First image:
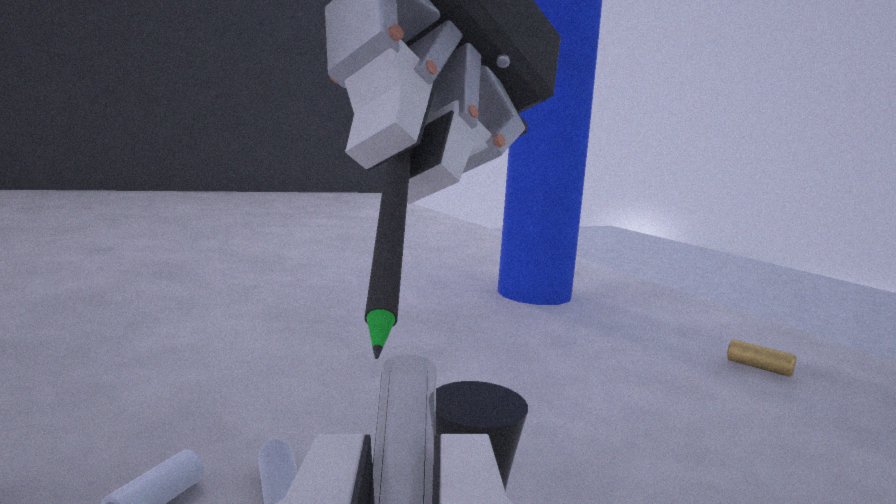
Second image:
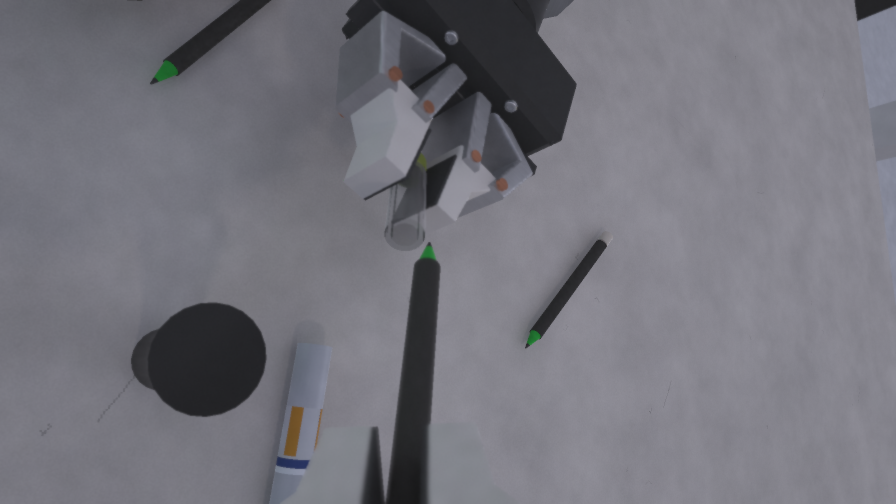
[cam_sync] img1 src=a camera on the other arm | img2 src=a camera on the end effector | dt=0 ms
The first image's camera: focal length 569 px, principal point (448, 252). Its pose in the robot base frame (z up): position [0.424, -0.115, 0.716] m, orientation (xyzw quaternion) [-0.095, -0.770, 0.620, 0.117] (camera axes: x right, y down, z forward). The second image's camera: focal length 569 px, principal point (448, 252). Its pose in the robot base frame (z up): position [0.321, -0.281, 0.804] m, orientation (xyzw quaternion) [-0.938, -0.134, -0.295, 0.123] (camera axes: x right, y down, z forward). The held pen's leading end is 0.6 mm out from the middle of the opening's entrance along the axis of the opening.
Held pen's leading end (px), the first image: (376, 358)
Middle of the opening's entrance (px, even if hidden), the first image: (408, 369)
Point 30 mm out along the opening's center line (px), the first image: (414, 267)
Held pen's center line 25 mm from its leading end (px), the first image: (385, 275)
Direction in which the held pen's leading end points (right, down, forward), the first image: [0.00, 0.66, -0.75]
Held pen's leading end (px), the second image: (429, 242)
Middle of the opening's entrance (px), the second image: (404, 234)
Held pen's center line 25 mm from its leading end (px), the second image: (423, 302)
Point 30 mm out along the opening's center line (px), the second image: (399, 303)
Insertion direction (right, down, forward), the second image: [-0.02, -0.60, 0.80]
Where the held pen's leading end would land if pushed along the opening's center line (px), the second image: (429, 241)
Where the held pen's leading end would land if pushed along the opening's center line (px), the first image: (376, 360)

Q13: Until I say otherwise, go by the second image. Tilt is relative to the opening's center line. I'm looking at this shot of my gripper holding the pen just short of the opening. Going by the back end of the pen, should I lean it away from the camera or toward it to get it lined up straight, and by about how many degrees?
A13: Toward the camera, 3°

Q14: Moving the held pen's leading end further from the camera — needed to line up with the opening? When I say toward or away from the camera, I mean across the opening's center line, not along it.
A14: No

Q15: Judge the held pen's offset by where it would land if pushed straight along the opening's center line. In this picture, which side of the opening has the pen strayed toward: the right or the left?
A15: It has strayed toward the right.

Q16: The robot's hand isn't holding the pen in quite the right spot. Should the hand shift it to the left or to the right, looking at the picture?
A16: It should shift it to the left.

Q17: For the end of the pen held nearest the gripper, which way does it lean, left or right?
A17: left

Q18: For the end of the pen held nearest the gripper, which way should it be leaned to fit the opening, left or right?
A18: right
